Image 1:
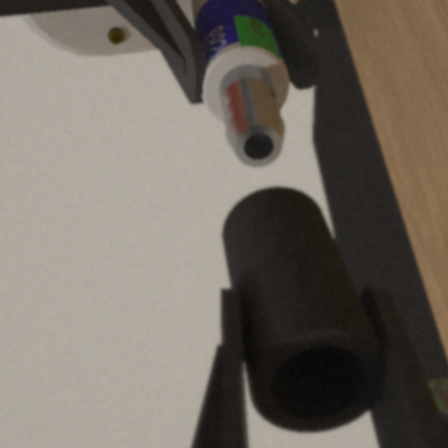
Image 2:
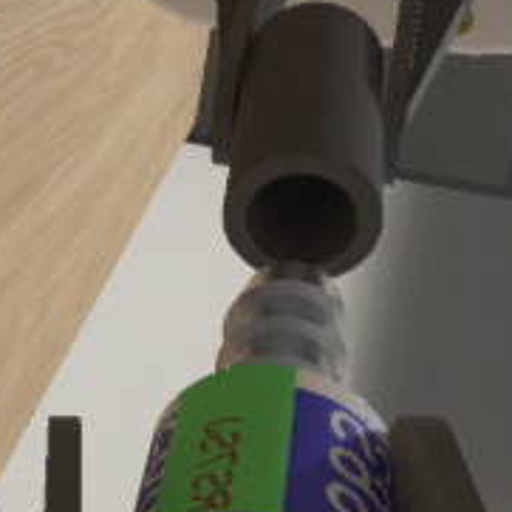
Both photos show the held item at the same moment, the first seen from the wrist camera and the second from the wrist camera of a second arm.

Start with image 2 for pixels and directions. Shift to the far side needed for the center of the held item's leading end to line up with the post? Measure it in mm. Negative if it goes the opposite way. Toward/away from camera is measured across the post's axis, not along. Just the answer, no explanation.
-2.7
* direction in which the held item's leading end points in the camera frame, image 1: [-0.09, -0.53, 0.84]
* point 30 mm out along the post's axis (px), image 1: x=284, y=262
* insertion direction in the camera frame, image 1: [-0.07, -0.62, 0.78]
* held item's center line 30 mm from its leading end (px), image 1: x=315, y=371
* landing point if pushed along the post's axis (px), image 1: x=258, y=160
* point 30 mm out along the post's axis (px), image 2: x=309, y=150
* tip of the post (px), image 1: x=258, y=146

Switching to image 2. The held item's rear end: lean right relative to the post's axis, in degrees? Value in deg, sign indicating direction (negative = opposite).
-1.2
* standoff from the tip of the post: 19.7 mm
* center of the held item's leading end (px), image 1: x=273, y=231
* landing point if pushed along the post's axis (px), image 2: x=288, y=330
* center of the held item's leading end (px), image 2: x=301, y=220
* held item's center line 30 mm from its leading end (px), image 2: x=313, y=72

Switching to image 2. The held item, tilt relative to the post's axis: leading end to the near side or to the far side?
far side
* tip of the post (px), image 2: x=291, y=303

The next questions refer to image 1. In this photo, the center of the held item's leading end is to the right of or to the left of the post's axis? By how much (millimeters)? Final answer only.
left, 0.6 mm

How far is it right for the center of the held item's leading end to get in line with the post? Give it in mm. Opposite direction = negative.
0.6
